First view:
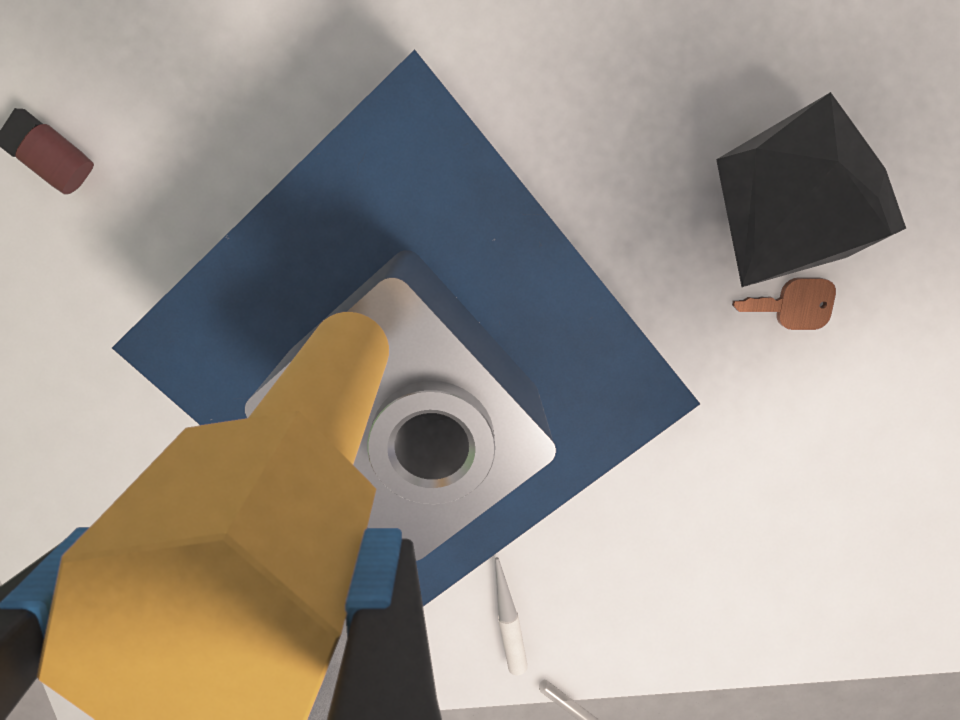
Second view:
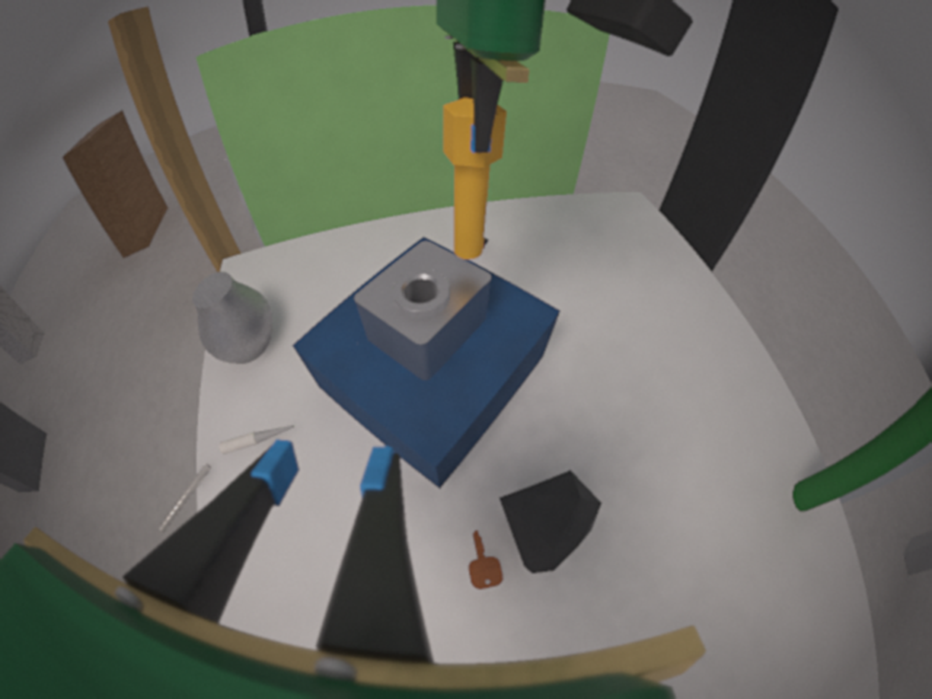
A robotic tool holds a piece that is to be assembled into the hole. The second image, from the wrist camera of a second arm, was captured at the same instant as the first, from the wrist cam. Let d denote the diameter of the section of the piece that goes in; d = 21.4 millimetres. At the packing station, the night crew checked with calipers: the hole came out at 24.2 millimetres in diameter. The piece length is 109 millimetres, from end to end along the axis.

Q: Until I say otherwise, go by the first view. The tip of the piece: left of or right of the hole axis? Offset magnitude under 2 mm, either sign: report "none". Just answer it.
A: left
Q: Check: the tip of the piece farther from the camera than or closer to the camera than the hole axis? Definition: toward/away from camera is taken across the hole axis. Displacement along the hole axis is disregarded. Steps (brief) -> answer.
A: The first view: tip at [350, 348], hole at [431, 449]
The second view: tip at [468, 249], hole at [420, 288]
Let g be the gap along the axis, d the offset away from the first view's camera, and s the offset to the right in the first view
s ≈ -30.9 mm
In the first view it looks -25.6 mm out along the axis: 0.47 g + 0.87 d + 0.15 s = -25.6
In the second view it looks 25.3 mm out along the axis: 0.68 g + 0.16 d - 0.71 s = 25.3
Solving: g = 12.2 mm, d = -30.7 mm
=> closer
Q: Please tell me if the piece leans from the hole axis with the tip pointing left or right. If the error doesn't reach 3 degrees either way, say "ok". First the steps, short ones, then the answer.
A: Tip at [350, 348]
50 mm back along its center line: [308, 427]
If it were straight, that would be at [307, 428]
The difference has a component of 1.4 px right
At about 5.05 px/mm, that's 1.4 / 5.05 = 0.3 mm
Its tail end leans asin(0.3 / 50) = 0° that way
=> ok
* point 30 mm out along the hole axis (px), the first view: [426, 502]
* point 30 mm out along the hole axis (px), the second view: [417, 257]
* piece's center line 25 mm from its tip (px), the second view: [469, 222]
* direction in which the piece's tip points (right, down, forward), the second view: [-0.03, 0.54, 0.84]
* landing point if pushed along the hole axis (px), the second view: [467, 261]
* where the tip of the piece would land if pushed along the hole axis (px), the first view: [357, 335]
